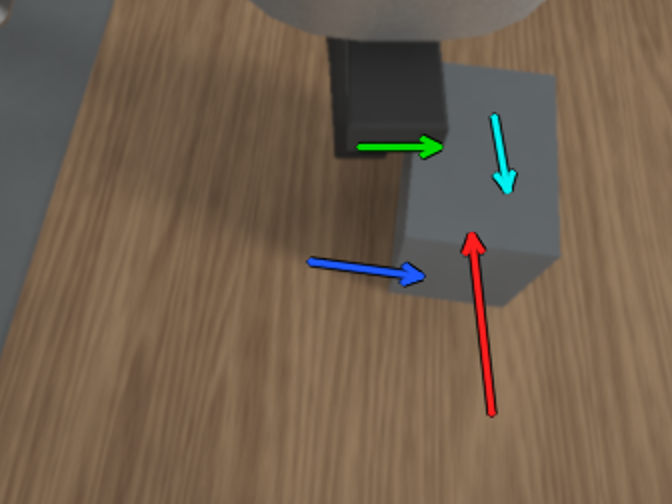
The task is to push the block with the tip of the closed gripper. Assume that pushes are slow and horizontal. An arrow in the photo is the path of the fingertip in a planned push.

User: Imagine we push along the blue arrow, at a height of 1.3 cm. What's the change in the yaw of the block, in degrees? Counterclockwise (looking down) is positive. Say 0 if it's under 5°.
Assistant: 25
